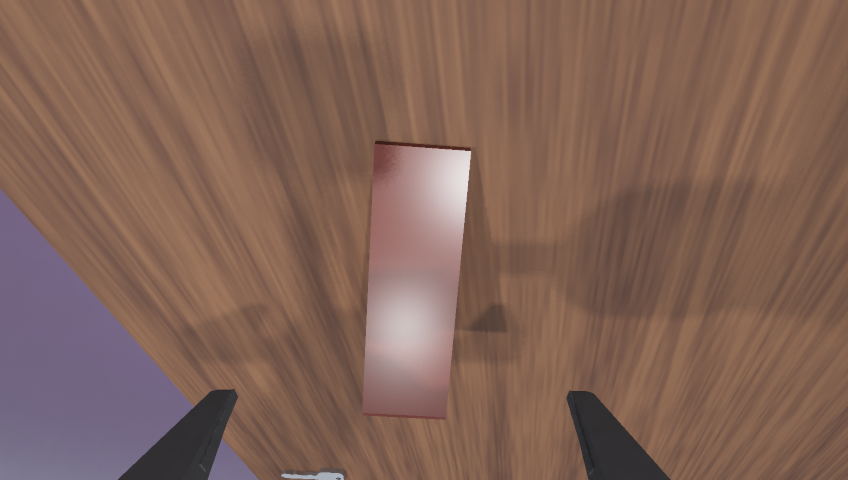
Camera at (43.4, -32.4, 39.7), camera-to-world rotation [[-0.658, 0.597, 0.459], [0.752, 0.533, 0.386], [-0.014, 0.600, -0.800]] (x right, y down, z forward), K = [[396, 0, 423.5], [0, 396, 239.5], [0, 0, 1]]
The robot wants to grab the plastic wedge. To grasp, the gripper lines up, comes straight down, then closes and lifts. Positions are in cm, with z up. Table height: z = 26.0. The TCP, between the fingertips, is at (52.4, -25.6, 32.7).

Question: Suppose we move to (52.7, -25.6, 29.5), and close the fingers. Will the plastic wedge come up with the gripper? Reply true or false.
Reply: false

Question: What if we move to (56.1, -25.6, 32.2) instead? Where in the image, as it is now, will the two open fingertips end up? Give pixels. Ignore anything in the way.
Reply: (197, 422) and (480, 423)

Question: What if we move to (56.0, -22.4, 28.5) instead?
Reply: (300, 369) and (521, 370)

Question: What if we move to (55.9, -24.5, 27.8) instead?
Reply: (268, 338) and (491, 338)
